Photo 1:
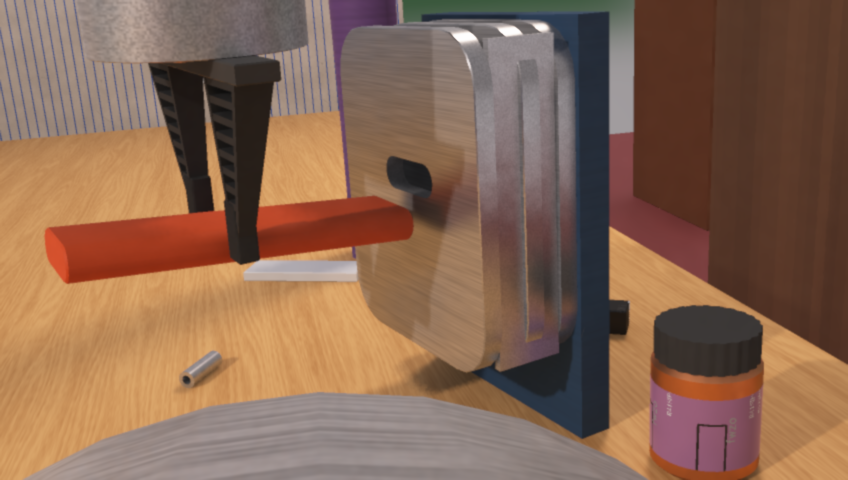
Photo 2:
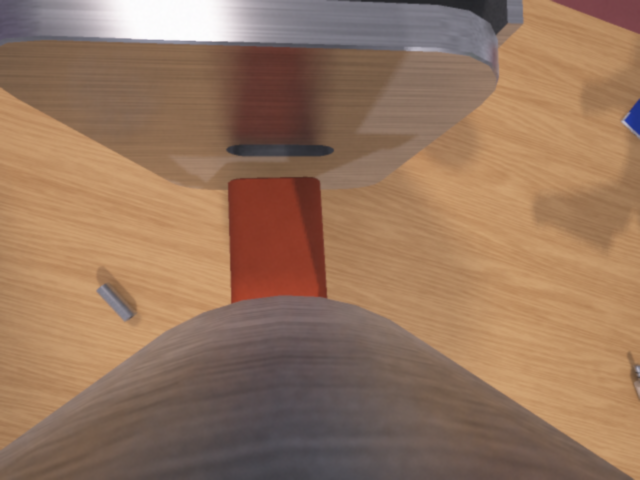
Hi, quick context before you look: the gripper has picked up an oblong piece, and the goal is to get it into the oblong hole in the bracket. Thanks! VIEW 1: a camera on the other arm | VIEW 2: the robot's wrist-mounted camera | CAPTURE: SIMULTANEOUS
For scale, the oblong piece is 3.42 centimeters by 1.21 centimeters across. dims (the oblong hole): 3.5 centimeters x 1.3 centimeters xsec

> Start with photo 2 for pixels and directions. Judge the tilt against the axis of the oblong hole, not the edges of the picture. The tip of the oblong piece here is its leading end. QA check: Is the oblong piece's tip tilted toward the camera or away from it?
The tip is tilted 5° away from the camera.

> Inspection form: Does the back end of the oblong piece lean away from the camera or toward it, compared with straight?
The back end leans 5° toward the camera.

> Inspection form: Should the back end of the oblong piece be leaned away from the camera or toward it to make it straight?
The back end should be leaned 5° away from the camera.

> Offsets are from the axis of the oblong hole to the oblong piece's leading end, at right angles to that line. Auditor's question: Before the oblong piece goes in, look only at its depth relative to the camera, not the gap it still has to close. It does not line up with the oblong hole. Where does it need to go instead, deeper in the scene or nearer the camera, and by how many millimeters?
Nearer the camera, 15.3 mm

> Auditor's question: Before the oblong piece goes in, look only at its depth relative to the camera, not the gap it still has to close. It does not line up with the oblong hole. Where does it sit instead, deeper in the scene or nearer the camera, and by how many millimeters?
Deeper in the scene, 15.3 mm

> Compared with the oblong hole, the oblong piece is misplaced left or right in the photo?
Left

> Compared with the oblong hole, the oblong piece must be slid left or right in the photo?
Right
